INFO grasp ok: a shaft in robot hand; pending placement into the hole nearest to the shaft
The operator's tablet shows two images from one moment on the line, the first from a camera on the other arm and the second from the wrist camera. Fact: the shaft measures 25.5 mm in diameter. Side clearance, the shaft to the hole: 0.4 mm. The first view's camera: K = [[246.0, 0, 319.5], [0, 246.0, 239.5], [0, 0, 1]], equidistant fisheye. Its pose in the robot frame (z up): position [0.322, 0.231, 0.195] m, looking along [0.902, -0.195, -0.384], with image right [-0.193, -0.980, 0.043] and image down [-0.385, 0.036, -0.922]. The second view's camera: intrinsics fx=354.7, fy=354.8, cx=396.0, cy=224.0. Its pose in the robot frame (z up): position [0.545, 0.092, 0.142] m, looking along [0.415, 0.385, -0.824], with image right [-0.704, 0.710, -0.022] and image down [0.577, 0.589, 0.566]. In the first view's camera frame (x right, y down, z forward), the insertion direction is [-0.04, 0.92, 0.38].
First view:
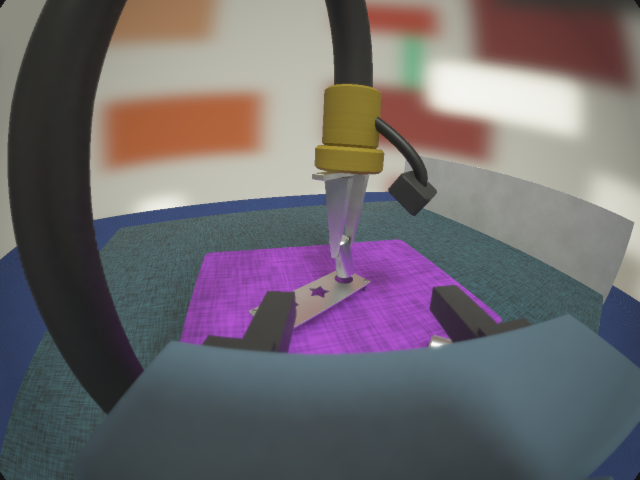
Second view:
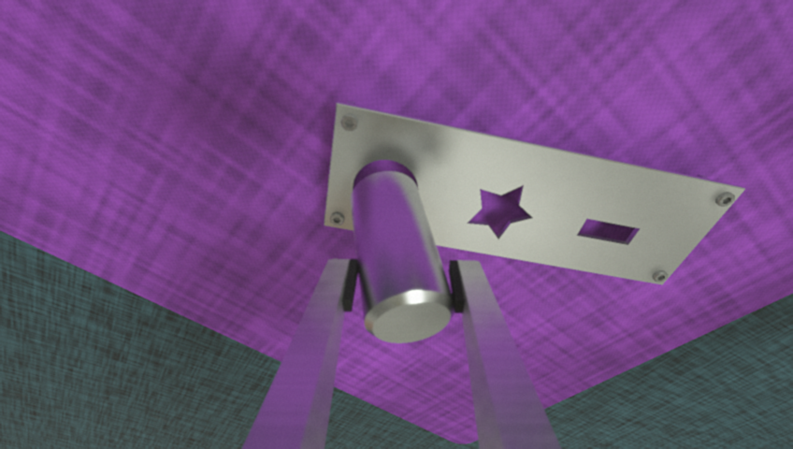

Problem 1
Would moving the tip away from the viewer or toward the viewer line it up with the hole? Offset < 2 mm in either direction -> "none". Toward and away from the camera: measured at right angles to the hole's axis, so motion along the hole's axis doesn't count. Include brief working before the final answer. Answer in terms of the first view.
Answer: The first view: tip at (346, 273), hole at (343, 278)
The second view: tip at (384, 195), hole at (385, 190)
Let g be the gap along the axis, d the offset away from the first view's camera, and s the offset to the right in the first view
s ≈ 2.5 mm
In the first view it looks 7.2 mm out along the axis: 0.86 g + 0.52 d = 7.2
In the second view it looks -0.3 mm across the axis (right is positive): -0.85 d - 0.53 s = -0.3
Solving: g = 9.1 mm, d = -1.2 mm
Answer: none
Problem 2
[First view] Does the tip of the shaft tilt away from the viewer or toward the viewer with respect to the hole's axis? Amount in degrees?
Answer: Away, 5°
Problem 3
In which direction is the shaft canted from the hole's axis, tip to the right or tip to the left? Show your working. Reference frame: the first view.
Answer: Tip at (346, 273)
30 mm back along its center line: (342, 254)
If it were straight, that would be at (348, 253)
The difference has a component of 5.9 px to the left
At about 0.76 px/mm, that's 5.9 / 0.76 = 7.8 mm
Its tail end leans asin(7.8 / 30) = 15° that way, so its tip points to the right
Answer: Right
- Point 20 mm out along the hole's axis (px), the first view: (345, 266)
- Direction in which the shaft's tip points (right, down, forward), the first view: [0.23, 0.88, 0.42]
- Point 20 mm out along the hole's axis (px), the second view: (382, 217)
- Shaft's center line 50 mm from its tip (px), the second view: (409, 313)
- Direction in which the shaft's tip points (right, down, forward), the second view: [-0.17, -0.71, 0.69]
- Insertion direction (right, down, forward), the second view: [0.02, -0.57, 0.82]
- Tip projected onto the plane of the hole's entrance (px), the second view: (385, 183)
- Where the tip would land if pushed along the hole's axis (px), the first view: (345, 279)
